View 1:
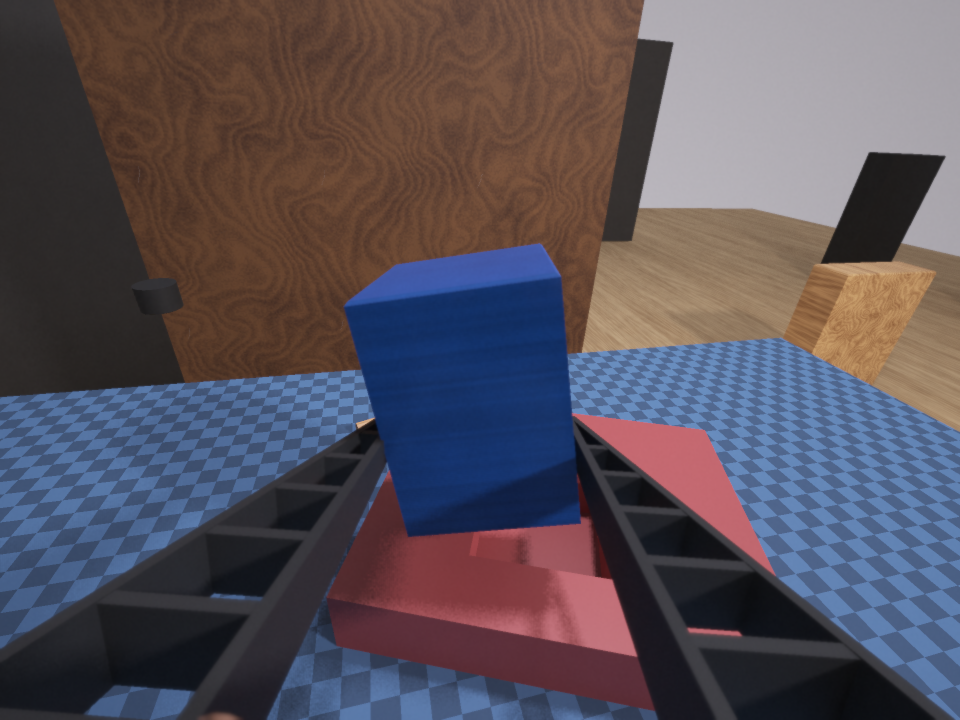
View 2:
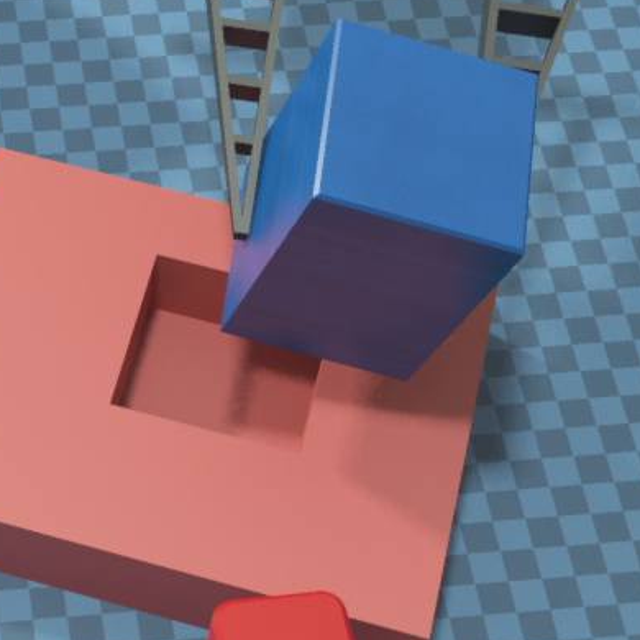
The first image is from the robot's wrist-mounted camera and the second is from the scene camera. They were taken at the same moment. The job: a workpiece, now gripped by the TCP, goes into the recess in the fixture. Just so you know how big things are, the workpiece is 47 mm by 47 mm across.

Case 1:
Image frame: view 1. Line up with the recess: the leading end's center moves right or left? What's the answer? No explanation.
Right
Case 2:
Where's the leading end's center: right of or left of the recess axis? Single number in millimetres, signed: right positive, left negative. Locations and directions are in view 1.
-18.3
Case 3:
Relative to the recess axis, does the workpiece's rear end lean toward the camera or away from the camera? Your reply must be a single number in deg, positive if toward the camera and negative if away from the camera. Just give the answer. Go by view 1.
-5
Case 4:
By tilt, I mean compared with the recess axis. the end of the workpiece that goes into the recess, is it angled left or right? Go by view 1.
right
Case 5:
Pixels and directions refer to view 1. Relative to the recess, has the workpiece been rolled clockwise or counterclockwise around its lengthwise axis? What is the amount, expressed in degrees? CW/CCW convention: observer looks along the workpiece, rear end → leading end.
6 deg counterclockwise
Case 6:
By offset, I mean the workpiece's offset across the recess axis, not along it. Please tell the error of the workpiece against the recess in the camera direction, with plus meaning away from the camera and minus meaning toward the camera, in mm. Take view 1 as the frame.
-12.9 mm
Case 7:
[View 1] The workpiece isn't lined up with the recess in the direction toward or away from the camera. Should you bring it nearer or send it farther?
Farther
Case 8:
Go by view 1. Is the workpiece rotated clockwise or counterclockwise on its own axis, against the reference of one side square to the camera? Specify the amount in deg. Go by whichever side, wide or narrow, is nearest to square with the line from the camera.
7 deg clockwise
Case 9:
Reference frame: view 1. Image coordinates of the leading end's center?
(494, 477)
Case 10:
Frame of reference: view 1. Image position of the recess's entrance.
(545, 509)
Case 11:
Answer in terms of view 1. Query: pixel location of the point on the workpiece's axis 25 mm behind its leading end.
(483, 409)
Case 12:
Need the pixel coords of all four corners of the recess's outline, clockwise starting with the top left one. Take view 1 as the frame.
(489, 456), (605, 473), (620, 581), (469, 555)
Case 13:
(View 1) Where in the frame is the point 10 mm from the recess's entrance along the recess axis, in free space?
(548, 489)
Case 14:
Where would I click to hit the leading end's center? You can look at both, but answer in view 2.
(323, 274)
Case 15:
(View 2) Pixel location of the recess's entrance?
(226, 350)
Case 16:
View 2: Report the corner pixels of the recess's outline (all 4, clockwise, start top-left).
(156, 254), (338, 299), (300, 454), (109, 404)
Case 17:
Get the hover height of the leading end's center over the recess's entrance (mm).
24.3
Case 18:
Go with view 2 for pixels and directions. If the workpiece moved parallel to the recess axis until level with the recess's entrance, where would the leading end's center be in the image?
(308, 329)
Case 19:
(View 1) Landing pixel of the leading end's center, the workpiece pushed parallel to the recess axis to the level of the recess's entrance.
(490, 529)
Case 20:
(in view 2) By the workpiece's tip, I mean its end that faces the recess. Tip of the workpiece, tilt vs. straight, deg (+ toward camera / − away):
-5°
